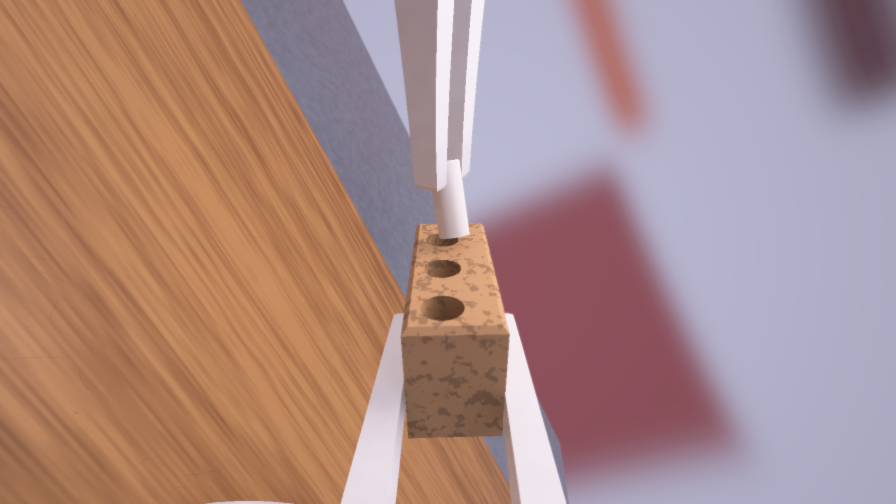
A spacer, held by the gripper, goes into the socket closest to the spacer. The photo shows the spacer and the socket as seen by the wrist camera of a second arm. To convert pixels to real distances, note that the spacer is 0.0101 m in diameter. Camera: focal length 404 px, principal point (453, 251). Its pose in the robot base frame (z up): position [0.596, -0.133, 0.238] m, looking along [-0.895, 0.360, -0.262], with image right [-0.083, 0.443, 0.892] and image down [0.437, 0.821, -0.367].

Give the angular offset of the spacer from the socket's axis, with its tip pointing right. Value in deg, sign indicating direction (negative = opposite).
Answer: 8

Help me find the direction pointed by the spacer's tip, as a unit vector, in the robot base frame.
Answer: [0.25, 0.93, -0.28]

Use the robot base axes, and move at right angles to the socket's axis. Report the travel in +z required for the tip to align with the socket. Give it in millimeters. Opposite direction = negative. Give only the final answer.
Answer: -4.0

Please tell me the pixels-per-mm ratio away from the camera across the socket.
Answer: 1.2

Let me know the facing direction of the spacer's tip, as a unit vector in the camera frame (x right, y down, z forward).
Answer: [0.14, 0.97, 0.19]

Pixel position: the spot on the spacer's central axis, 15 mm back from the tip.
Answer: (447, 190)

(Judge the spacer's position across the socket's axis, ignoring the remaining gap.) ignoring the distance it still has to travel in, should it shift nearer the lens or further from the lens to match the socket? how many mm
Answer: further from the lens, 4.2 mm

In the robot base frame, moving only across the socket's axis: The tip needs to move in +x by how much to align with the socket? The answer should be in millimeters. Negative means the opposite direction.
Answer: -3.8

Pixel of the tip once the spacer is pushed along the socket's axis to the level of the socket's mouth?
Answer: (454, 244)

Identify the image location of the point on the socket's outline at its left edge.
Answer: (425, 239)

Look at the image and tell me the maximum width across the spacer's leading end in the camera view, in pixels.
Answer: 30 px

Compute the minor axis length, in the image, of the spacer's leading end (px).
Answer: 5 px

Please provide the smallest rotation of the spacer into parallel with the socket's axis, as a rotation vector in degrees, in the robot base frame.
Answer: [-9, 6, 13]

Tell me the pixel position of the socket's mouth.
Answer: (442, 239)

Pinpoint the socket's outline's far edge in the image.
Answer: (442, 233)

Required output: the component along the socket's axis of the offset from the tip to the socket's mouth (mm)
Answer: 3.4 mm

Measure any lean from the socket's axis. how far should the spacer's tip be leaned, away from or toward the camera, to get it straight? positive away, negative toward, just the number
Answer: +15°

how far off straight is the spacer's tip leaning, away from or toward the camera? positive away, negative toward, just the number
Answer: -15°

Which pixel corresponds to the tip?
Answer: (454, 235)
